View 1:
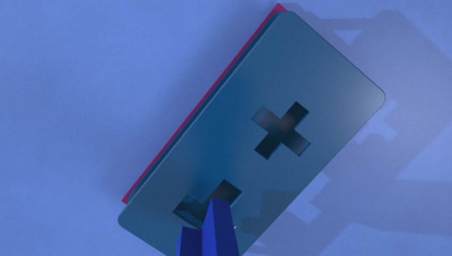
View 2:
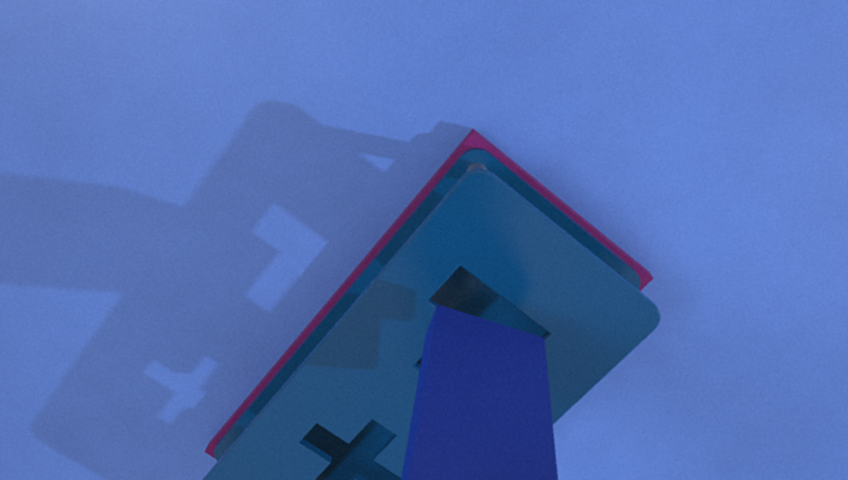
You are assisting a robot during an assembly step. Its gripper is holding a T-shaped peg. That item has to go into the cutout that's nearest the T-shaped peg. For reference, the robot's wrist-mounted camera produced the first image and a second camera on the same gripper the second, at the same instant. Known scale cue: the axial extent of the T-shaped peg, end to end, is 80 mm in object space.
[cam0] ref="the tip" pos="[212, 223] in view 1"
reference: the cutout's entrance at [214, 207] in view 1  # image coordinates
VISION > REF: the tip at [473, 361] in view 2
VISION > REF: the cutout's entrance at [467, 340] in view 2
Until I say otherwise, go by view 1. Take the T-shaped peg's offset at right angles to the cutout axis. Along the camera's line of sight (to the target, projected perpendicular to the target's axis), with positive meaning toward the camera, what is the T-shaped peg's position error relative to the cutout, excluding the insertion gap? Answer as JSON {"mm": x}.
{"mm": -1.4}
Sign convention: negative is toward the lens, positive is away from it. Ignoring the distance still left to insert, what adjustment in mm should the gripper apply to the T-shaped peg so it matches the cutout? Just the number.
-1.4
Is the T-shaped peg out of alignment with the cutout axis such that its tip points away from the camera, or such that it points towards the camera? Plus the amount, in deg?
away, 5.1°
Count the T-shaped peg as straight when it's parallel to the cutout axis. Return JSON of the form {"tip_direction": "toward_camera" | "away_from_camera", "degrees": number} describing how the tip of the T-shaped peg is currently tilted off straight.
{"tip_direction": "away_from_camera", "degrees": 5.1}
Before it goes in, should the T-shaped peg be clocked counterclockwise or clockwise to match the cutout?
clockwise
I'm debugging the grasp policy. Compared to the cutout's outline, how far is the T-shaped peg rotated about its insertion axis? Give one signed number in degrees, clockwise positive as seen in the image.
-21.3°
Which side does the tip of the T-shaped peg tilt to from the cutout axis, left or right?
left
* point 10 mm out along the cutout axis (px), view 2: [468, 363]
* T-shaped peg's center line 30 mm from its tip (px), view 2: [466, 461]
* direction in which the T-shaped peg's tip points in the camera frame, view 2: [0.09, -0.45, 0.89]
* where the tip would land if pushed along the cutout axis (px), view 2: [471, 335]
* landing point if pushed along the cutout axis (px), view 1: [212, 210]
